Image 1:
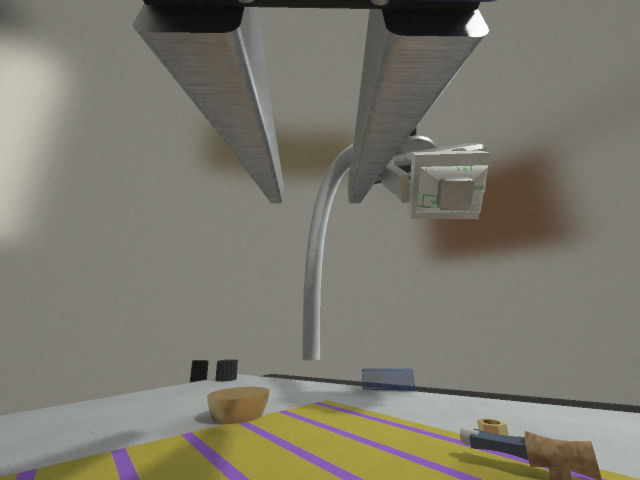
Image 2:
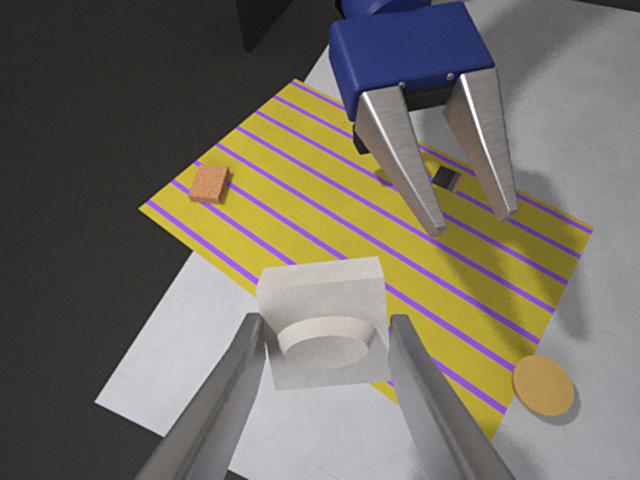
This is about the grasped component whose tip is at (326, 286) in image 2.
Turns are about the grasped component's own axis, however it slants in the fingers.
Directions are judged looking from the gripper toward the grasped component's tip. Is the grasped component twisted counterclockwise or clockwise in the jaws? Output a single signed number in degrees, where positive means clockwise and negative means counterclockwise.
-7

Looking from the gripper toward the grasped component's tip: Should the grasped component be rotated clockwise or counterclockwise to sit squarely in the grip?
clockwise

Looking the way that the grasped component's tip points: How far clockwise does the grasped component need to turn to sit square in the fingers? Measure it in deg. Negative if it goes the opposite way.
7

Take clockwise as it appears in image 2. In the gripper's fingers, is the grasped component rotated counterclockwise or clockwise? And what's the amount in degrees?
counterclockwise, 7°
